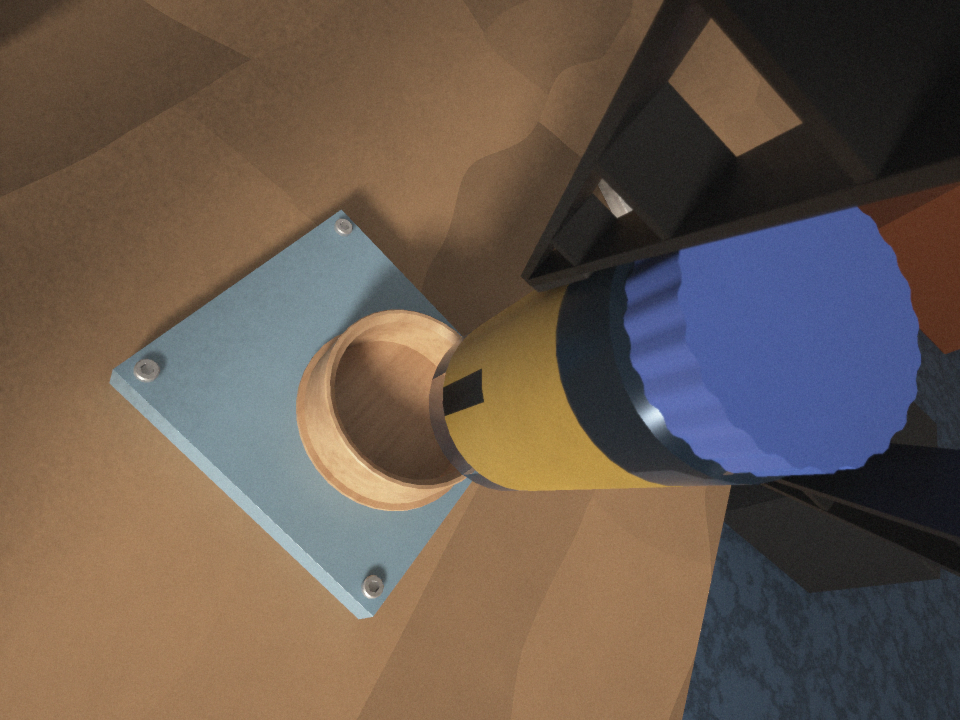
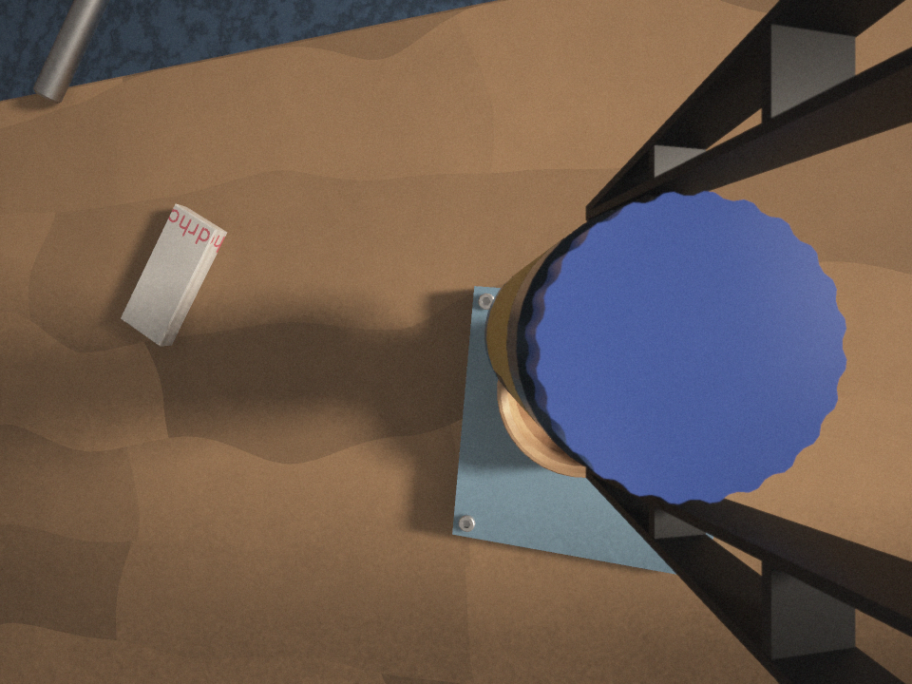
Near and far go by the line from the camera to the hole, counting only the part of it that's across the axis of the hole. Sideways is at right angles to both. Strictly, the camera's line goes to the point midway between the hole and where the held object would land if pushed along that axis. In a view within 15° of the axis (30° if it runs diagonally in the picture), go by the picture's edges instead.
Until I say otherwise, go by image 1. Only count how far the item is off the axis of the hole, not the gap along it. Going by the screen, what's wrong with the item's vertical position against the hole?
It's low
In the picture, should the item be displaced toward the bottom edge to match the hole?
No
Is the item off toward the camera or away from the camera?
away from the camera
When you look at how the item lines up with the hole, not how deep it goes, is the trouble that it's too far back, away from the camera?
Yes
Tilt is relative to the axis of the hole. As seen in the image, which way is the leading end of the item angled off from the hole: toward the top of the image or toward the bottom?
top
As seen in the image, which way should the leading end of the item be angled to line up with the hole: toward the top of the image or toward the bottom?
bottom
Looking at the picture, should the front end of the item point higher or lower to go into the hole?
lower
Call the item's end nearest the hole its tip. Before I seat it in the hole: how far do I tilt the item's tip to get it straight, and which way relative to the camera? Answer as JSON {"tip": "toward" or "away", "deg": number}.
{"tip": "toward", "deg": 15}
